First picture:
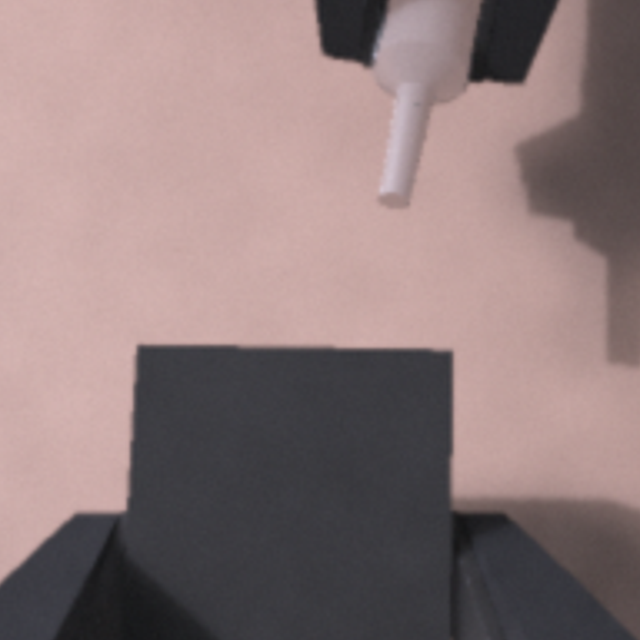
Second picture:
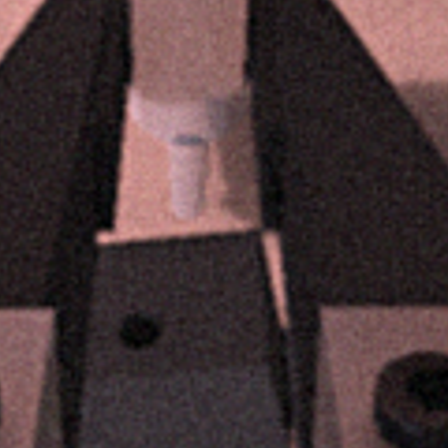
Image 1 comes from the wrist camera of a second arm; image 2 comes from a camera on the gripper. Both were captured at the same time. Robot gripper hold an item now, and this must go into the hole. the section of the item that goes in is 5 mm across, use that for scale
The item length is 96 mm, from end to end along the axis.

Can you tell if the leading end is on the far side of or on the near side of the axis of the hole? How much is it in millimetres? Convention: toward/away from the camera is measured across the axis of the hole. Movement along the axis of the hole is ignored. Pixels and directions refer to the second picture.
far side, 0.9 mm

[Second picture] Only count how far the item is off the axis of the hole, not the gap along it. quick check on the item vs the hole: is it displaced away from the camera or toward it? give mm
away from the camera, 0.9 mm

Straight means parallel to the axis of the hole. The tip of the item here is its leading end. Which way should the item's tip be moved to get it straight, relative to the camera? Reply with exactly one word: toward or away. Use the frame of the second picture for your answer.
away

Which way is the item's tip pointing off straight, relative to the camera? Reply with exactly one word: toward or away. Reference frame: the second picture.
toward

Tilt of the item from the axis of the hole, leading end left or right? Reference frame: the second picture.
left

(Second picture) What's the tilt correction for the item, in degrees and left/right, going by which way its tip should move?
10.7° right

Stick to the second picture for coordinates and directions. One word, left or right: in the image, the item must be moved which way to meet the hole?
left
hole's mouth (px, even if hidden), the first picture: [305, 363]
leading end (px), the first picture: [394, 201]
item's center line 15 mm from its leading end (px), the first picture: [414, 101]
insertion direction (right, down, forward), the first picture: [-0.04, 0.99, -0.14]
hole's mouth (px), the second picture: [140, 329]
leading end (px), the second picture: [188, 206]
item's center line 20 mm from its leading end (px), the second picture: [188, 96]
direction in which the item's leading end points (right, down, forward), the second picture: [-0.02, 0.74, 0.67]
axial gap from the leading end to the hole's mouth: 23.1 mm
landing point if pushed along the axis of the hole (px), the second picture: [214, 293]
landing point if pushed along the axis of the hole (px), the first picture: [390, 374]

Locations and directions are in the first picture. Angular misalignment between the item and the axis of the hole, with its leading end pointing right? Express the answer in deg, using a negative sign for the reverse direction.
-9.3

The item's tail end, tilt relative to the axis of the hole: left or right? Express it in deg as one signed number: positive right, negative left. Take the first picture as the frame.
+9.3
